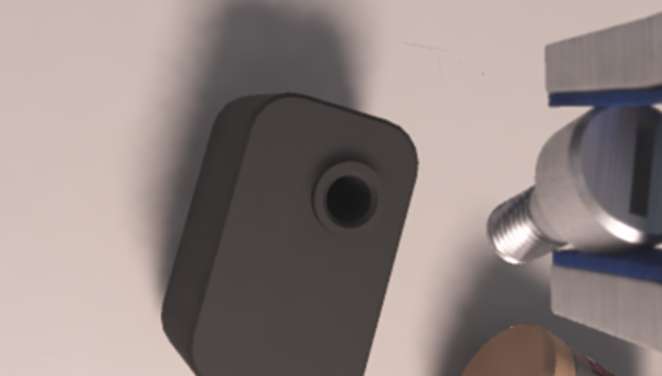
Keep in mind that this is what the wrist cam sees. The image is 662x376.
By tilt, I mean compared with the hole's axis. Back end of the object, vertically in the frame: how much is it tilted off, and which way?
19.1°, up

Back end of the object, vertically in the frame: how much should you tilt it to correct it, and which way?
19.1°, down

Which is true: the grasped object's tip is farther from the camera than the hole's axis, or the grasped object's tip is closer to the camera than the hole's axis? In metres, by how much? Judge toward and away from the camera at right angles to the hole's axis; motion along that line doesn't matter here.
0.0002 m closer

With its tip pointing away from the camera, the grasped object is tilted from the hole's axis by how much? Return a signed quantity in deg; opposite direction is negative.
5.0

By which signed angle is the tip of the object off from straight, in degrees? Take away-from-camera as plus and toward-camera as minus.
+5.0°

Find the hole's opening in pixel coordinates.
(350, 199)

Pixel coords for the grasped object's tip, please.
(514, 233)

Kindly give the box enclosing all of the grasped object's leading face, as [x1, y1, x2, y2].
[485, 203, 542, 263]

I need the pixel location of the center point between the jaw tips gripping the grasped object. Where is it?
(583, 176)

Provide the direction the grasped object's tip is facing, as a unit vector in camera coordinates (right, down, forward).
[-0.21, 0.34, 0.92]

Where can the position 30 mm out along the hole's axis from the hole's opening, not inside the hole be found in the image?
(400, 211)

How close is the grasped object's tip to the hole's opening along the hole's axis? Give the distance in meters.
0.0767 m

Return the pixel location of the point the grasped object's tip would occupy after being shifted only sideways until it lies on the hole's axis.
(514, 238)

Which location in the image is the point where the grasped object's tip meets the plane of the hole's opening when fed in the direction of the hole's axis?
(350, 195)

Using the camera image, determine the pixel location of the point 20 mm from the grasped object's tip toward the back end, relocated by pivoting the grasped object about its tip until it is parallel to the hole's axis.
(585, 249)
